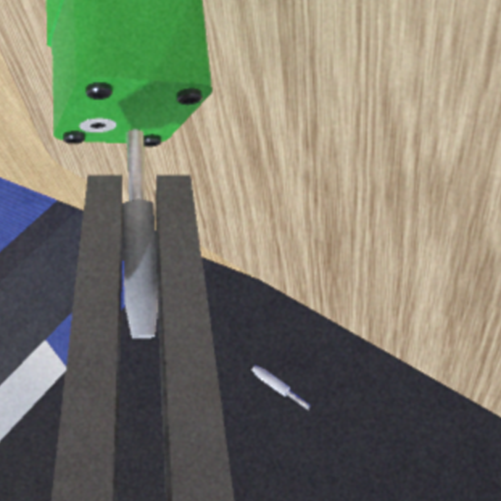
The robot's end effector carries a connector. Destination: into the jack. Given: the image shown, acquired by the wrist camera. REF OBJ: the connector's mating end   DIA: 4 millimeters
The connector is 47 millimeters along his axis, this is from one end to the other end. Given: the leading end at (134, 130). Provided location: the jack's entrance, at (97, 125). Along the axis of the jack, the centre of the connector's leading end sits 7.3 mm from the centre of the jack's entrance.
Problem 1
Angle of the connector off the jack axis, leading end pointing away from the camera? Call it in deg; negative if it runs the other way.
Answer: 2

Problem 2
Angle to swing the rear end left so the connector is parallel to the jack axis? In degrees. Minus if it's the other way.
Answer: -1

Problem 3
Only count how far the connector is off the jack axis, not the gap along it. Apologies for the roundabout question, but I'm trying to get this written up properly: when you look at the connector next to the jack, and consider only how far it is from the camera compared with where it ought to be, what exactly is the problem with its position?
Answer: It's too close to the camera

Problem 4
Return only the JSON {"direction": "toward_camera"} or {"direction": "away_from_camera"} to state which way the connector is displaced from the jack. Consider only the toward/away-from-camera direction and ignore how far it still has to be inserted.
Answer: {"direction": "toward_camera"}

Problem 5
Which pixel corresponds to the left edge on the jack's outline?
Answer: (89, 125)

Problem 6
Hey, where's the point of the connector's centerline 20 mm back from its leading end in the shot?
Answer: (138, 212)

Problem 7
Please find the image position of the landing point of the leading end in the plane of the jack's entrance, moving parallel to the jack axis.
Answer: (132, 102)

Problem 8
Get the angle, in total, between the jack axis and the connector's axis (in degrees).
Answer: 2
